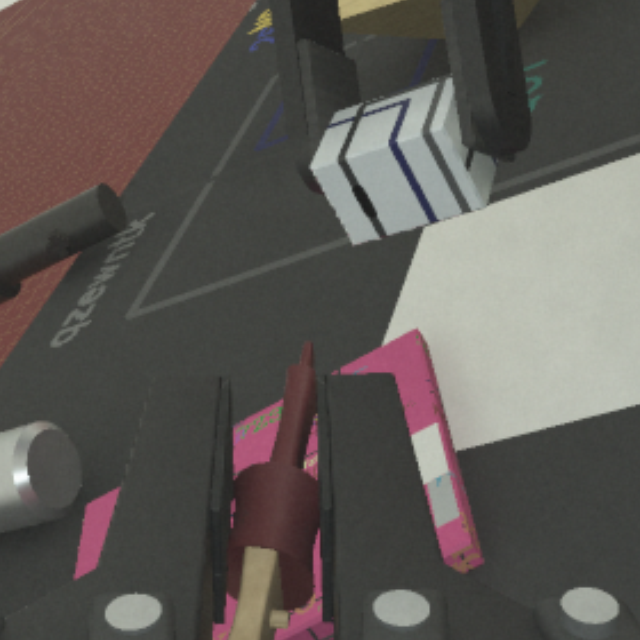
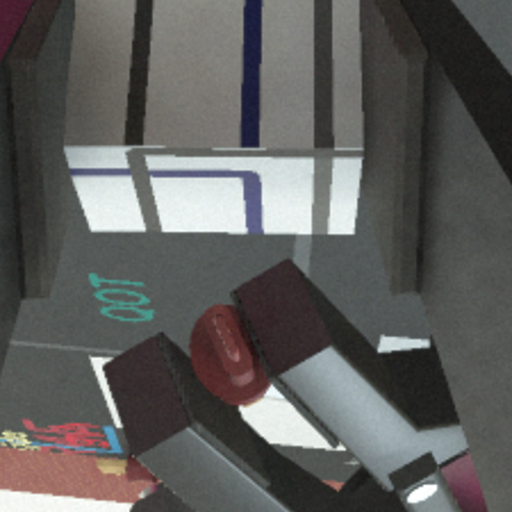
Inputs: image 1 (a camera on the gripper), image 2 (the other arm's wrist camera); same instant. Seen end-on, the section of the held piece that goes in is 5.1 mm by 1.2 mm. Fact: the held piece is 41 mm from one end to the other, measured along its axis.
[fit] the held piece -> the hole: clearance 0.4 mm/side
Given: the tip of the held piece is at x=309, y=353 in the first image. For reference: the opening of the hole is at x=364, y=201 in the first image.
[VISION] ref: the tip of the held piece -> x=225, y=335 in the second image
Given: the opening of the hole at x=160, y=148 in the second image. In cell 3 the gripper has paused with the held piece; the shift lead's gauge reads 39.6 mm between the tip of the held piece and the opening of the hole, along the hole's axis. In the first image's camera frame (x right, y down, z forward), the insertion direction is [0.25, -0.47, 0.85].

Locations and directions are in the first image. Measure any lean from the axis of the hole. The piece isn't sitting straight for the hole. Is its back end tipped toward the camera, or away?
Away

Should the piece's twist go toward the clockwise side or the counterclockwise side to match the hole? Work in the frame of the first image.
counterclockwise

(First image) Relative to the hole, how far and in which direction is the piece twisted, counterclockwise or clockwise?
It's twisted 27° clockwise.

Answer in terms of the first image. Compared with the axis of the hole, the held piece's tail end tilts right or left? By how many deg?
Right, 7 degrees

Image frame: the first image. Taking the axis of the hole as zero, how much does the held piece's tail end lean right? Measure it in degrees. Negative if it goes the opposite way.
7

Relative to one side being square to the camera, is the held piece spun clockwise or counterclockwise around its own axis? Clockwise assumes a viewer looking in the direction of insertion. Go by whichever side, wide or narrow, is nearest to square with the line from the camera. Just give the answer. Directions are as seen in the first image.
Counterclockwise

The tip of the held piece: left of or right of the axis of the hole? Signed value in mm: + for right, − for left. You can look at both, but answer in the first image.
0.3

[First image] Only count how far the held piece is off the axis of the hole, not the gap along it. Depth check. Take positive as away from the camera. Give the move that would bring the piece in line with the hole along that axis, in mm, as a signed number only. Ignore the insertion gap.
+5.2

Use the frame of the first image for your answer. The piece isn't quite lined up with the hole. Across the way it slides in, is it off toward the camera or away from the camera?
toward

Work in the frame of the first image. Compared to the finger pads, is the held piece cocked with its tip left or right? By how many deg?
Right, 10 degrees

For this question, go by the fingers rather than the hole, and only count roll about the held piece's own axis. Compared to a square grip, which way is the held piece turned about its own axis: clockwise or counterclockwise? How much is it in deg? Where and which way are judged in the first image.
Counterclockwise, 2 degrees
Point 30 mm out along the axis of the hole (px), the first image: x=314, y=333
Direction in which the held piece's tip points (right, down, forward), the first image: [0.17, -0.63, 0.76]
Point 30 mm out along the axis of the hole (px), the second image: x=186, y=273
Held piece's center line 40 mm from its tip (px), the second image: x=236, y=366
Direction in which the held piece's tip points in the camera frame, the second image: [-0.06, -0.34, -0.94]
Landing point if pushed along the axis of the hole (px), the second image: x=204, y=188
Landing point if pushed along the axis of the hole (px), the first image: x=377, y=174
